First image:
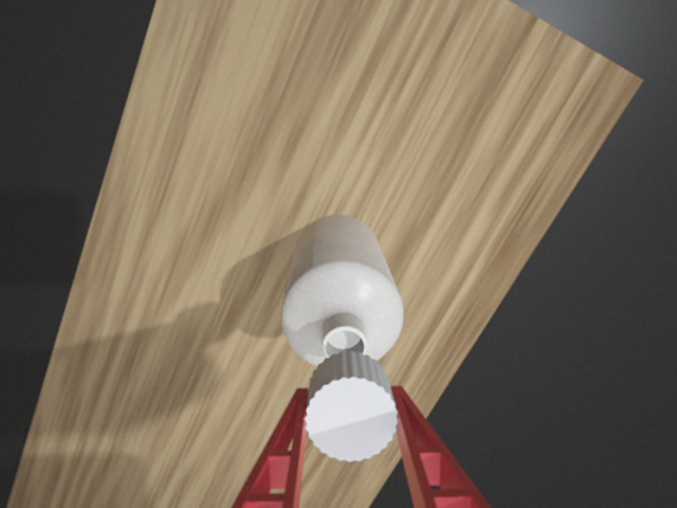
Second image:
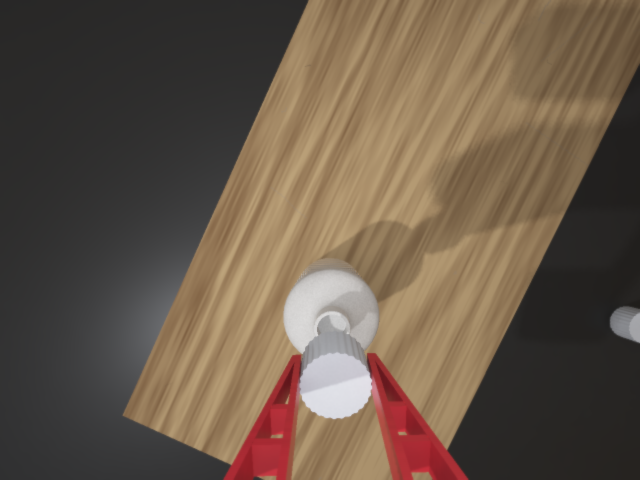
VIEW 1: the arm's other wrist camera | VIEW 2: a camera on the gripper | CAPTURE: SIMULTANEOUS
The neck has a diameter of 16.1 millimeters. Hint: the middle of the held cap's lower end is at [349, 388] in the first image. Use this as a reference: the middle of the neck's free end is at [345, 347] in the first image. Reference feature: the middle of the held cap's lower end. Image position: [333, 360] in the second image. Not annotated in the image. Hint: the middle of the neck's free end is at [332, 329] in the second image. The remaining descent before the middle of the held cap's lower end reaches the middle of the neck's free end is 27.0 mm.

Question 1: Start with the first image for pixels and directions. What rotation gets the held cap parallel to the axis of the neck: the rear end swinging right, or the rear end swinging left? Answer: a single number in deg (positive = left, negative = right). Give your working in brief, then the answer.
Leading end at [349, 388]
10 mm back along its center line: [350, 408]
If it were straight, that would be at [351, 413]
The difference has a component of 0.2 px left
At about 3.9 px/mm, that's 0.2 / 3.9 = 0.1 mm
Its rear end leans asin(0.1 / 10) = 1° that way, so its leading end points right
Final answer: -1
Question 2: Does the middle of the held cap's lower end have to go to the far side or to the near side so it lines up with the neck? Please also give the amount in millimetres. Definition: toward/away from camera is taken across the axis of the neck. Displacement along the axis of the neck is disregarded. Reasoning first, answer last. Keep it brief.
The first image: leading end at [349, 388], neck at [345, 347]
The second image: leading end at [333, 360], neck at [332, 329]
Let g be the gap along the axis, d the offset away from the first image's camera, and s the offset to the right in the first image
s ≈ 0.2 mm
In the first image it looks 11.3 mm out along the axis: 0.52 g + 0.85 d = 11.3
In the second image it looks 10.7 mm out along the axis: 0.28 g - 0.96 d + 0.03 s = 10.7
Solving: g = 27.0 mm, d = -3.3 mm
Final answer: Far side, 3.3 mm
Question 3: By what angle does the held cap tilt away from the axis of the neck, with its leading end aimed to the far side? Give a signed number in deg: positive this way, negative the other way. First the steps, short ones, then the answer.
If it were straight, the held cap would be seen about 37° from end-on
It's seen about 29° from end-on
Its rear end leans 37 - 29 = 8° to the near side, so its leading end points to the far side
Final answer: 8
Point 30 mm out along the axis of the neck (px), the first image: [350, 405]
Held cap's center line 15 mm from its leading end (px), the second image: [335, 385]
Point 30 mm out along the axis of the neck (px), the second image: [333, 354]
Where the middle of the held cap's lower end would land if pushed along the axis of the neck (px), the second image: [332, 336]
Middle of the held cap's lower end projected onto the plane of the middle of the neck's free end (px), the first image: [344, 339]
